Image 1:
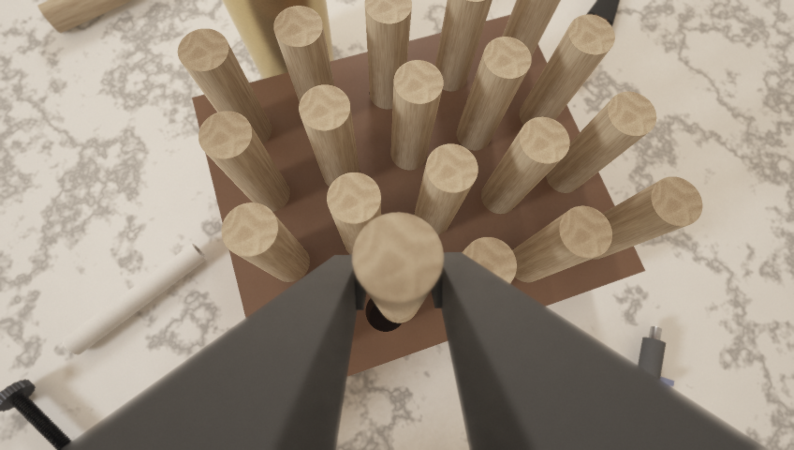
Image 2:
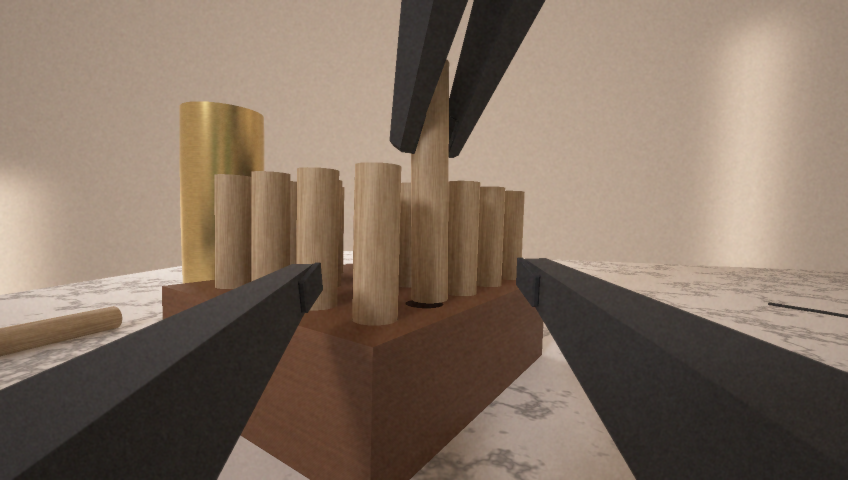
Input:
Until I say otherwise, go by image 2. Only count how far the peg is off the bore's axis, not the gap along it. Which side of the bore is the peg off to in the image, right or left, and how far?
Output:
Right, 2.1 mm
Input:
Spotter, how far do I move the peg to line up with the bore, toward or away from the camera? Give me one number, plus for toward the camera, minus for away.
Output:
+5.7 mm
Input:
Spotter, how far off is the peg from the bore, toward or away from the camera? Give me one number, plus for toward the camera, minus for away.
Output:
-5.7 mm
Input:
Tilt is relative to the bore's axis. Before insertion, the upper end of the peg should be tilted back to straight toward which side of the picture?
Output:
Right
